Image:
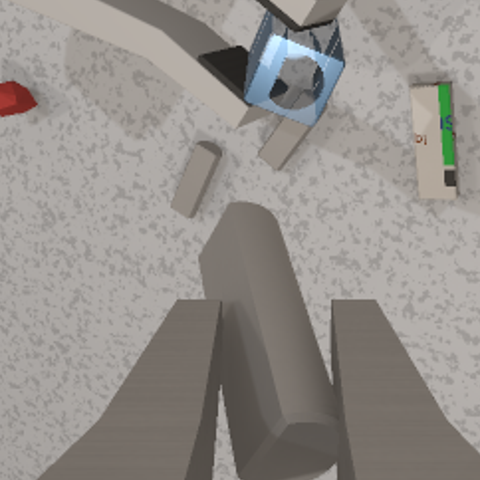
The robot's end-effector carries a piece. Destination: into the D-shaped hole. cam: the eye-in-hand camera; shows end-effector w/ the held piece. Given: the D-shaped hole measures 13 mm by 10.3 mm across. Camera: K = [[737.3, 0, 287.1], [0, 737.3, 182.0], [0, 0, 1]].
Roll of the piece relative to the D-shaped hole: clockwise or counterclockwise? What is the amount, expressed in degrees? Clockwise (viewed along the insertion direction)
4.8° clockwise
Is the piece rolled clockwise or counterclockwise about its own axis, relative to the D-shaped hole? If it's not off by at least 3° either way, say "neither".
clockwise
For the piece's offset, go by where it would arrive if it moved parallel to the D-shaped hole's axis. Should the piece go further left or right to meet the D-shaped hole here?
right
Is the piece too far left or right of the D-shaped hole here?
left
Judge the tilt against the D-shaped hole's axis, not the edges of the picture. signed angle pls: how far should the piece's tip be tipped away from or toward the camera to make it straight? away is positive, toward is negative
+4.5°
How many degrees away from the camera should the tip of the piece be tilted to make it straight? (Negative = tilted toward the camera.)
4.5°
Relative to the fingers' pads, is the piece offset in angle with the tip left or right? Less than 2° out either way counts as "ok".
left
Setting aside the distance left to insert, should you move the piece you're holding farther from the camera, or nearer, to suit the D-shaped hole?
Farther
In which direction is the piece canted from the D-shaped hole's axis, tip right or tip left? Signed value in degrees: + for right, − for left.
-12.6
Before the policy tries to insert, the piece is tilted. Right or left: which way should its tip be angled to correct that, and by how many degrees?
Right, 12.6 degrees
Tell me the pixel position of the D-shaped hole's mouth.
[293, 82]
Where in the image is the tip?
[235, 234]
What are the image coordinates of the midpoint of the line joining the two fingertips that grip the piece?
[276, 317]
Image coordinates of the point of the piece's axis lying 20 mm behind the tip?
[261, 339]
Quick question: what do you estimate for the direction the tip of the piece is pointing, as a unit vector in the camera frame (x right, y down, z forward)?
[-0.21, -0.58, 0.79]
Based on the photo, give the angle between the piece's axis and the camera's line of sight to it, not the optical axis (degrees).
40.8
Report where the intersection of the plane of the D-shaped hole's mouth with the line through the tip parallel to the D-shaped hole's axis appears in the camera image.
[252, 71]
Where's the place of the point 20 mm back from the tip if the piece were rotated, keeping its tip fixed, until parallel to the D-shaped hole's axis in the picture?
[225, 331]
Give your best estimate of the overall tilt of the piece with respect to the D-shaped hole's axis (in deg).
13.4
